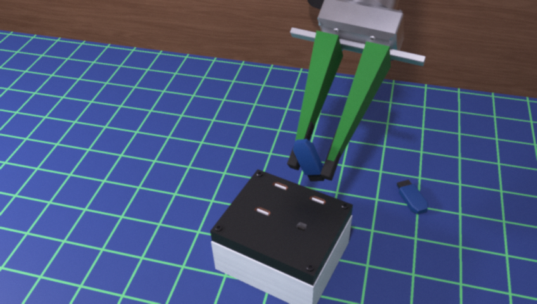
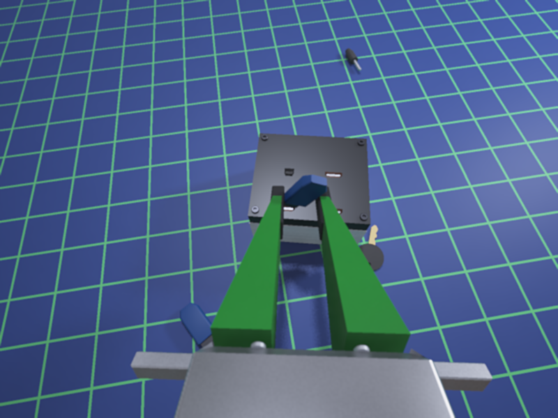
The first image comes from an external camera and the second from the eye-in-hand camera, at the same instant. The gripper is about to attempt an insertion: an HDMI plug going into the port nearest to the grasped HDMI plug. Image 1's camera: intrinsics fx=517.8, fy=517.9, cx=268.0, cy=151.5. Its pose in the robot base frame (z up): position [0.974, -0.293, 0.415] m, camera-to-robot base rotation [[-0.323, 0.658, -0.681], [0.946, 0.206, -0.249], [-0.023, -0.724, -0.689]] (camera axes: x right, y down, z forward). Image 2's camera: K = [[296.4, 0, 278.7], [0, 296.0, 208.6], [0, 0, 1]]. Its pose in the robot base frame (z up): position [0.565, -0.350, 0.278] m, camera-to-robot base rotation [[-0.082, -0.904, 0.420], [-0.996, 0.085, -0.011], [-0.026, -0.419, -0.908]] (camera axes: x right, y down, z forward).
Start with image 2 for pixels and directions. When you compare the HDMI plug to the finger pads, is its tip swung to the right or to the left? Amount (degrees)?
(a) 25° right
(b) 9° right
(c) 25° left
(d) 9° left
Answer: c
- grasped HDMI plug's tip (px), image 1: (317, 179)
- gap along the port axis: 19.2 mm
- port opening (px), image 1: (317, 199)
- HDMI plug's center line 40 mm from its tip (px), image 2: (316, 181)
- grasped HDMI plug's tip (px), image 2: (290, 204)
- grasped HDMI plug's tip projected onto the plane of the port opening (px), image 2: (289, 214)
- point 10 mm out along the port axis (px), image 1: (318, 192)
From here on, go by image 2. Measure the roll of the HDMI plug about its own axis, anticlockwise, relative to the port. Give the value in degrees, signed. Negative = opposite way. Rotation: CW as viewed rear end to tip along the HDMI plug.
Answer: 3
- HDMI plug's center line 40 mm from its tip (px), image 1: (301, 143)
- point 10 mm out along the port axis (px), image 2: (286, 202)
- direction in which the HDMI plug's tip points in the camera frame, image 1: [0.39, 0.79, 0.47]
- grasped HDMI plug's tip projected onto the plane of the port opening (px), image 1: (316, 194)
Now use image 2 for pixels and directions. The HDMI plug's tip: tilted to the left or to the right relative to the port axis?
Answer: left
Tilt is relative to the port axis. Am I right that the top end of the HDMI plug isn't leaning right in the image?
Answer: No
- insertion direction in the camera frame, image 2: [0.03, 0.42, 0.91]
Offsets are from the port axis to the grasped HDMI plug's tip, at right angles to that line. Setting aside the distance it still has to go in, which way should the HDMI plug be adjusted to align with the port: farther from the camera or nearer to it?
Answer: Farther
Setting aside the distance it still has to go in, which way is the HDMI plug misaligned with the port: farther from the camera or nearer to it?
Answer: Nearer
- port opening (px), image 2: (286, 208)
